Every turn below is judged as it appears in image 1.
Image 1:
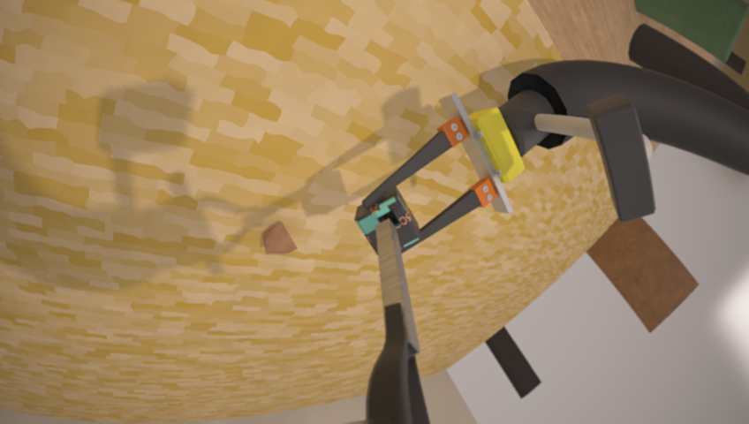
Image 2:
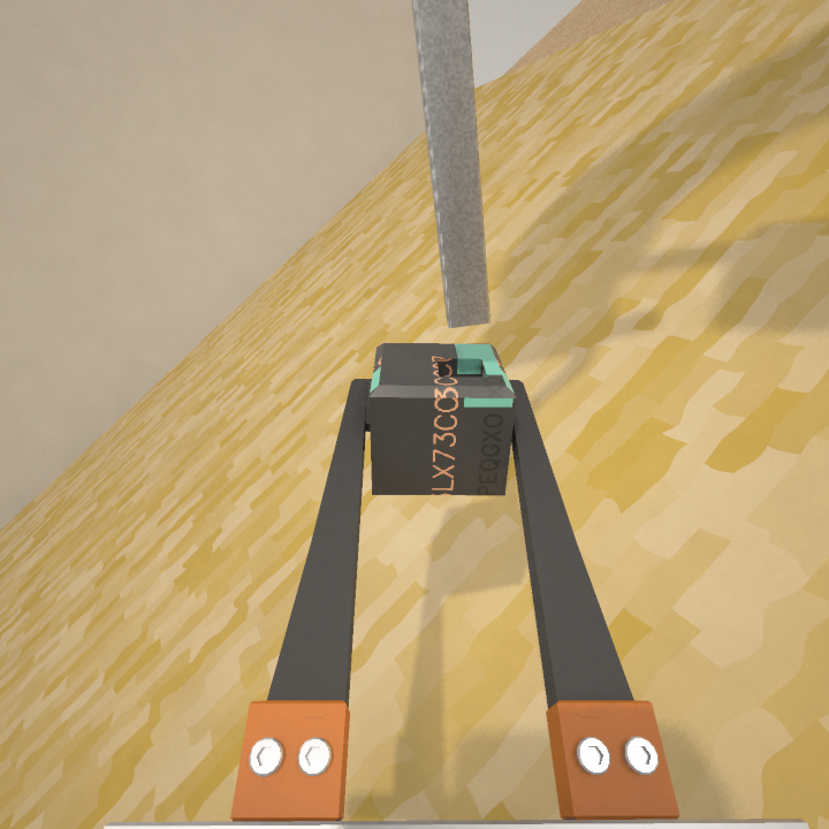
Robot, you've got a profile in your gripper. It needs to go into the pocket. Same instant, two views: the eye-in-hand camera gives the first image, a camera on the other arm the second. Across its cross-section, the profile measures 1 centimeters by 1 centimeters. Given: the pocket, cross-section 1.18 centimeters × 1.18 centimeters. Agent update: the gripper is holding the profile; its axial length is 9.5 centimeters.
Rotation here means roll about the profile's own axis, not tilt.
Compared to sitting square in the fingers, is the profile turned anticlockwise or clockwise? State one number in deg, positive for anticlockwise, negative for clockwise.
14
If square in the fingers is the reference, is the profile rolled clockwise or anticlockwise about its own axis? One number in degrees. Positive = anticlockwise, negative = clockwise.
14
